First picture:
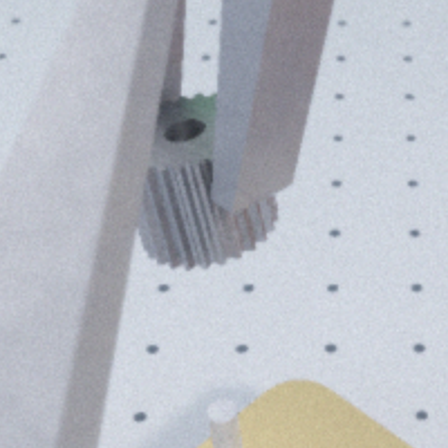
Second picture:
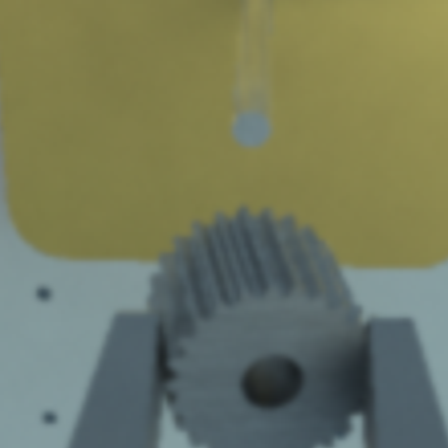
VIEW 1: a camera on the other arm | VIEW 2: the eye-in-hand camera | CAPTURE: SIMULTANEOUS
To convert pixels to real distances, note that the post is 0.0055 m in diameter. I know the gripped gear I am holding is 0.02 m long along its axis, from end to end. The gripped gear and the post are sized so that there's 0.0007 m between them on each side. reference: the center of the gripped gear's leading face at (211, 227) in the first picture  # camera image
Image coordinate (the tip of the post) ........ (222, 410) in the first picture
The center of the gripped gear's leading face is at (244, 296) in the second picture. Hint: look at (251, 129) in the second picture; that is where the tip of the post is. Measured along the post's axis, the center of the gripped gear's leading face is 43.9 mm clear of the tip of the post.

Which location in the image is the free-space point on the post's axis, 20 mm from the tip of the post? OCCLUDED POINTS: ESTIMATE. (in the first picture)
(210, 336)
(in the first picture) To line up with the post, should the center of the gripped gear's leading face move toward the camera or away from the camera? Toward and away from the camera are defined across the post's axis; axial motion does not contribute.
Toward
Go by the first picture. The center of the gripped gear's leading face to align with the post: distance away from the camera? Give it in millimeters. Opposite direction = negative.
-2.2
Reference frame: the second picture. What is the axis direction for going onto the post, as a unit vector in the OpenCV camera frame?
[0.00, -0.56, 0.83]
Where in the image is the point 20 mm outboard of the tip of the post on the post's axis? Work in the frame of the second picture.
(248, 185)
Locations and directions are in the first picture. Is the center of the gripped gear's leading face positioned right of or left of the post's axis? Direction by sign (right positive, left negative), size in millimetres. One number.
+3.1
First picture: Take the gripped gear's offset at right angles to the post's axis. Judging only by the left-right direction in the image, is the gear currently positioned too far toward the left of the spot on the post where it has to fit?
No
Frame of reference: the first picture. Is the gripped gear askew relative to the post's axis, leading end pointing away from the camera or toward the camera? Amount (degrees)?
Toward, 9°
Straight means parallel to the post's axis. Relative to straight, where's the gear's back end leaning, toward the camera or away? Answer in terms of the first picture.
It's leaning away from the camera.
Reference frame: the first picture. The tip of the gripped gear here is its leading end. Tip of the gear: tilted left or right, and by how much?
Right by 5°
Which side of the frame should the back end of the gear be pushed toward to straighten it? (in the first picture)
Right
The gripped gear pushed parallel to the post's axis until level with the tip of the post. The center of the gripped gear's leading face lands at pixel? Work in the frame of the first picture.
(237, 398)
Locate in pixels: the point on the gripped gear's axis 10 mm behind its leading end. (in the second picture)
(258, 338)
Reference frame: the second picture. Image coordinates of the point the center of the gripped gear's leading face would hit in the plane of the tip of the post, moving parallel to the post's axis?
(250, 154)
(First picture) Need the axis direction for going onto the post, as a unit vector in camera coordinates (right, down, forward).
[0.02, 0.81, 0.58]
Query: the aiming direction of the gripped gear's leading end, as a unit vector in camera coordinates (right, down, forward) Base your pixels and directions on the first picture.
[0.15, 0.87, 0.47]
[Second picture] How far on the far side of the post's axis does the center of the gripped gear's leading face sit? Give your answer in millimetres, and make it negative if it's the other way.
+3.8
